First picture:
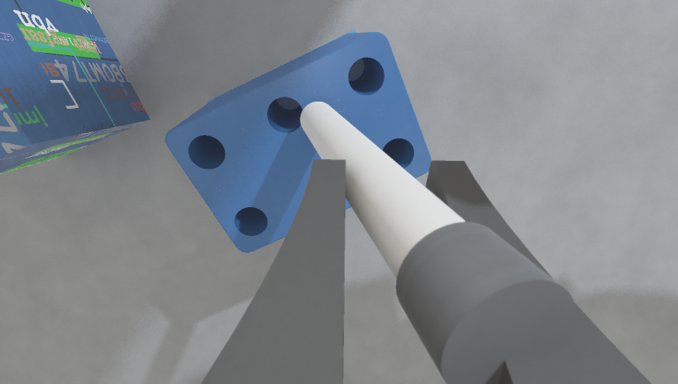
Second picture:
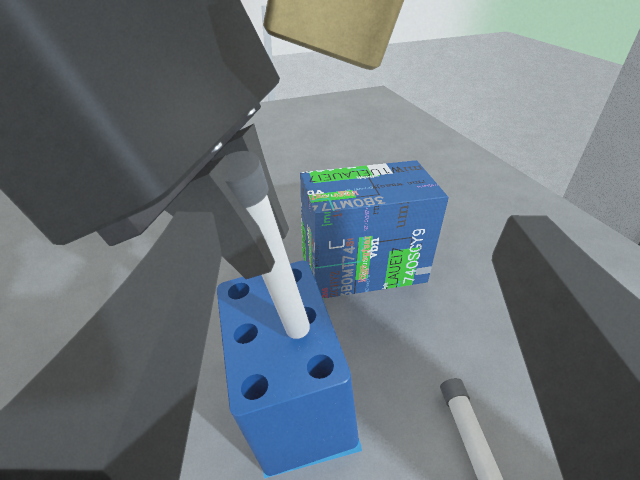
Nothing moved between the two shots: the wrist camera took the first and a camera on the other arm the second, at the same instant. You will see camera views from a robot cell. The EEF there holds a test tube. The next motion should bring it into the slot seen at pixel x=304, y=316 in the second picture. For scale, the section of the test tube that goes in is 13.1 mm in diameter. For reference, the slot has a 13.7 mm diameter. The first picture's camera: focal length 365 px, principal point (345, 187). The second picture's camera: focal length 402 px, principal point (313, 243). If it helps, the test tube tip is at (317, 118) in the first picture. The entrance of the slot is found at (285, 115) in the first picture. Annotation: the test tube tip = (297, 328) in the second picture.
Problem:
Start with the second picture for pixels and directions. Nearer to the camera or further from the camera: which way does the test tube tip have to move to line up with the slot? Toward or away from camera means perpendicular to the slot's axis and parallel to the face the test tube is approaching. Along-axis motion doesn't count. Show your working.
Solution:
Tip at (297, 328), slot at (304, 316)
Gap along the axis ≈ 4.6 mm
Pushed straight in, it lands at (299, 333)
Its miss has a component of 15.7 px nearer to the camera
Scale that way ≈ 1.44 px/mm
Offset = 15.7 / 1.44 = 10.9 mm
Answer: further

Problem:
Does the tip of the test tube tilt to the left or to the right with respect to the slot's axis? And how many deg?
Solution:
right, 3 degrees

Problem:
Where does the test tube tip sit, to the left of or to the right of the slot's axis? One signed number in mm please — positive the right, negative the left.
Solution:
-4.9

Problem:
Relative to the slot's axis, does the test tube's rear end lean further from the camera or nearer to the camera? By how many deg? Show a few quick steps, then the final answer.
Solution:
Tip at (297, 328)
50 mm back along its center line: (277, 273)
If it were straight, that would be at (281, 260)
The difference has a component of 9.9 px nearer to the camera
At about 1.52 px/mm, that's 9.9 / 1.52 = 6.5 mm
Its rear end leans asin(6.5 / 50) = 7° that way, so its tip points further from the camera
Answer: nearer, 7 degrees
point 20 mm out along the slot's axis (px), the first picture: (282, 127)
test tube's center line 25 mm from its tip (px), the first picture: (331, 135)
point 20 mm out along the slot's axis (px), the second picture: (298, 292)
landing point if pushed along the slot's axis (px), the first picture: (316, 116)
